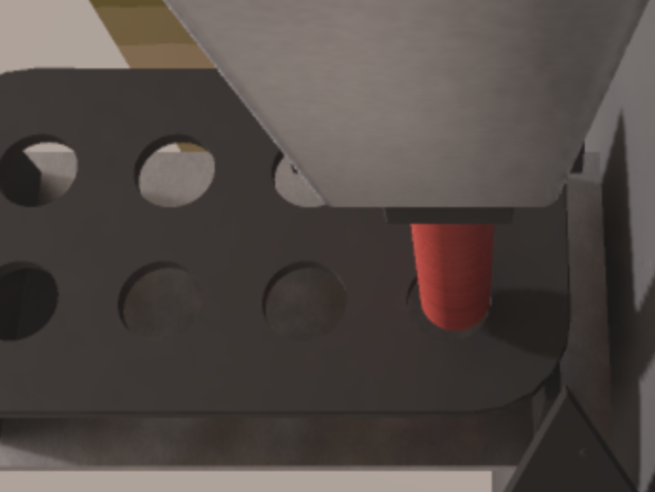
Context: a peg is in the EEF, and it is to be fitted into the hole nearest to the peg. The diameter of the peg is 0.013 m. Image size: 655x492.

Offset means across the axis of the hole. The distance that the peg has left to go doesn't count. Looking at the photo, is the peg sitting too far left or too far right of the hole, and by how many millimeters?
Too far right, 1 mm
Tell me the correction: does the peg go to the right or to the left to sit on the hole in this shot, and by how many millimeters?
To the left, 1 millimeter
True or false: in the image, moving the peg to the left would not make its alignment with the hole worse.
True
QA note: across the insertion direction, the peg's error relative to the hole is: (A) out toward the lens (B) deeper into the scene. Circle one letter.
A
